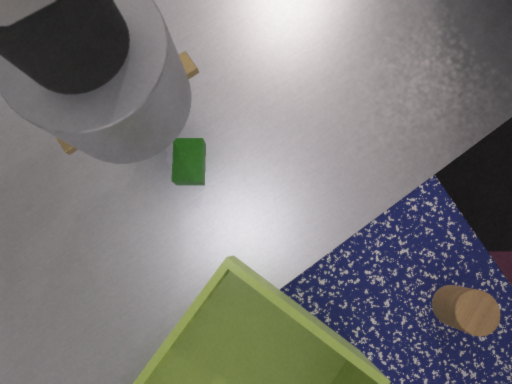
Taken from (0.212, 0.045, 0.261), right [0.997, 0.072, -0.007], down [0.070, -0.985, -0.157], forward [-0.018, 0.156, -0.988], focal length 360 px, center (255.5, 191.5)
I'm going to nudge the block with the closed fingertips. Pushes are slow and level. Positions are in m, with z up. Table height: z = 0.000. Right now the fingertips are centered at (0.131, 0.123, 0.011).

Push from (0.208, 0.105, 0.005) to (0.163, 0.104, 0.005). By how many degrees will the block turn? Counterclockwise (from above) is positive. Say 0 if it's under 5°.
0
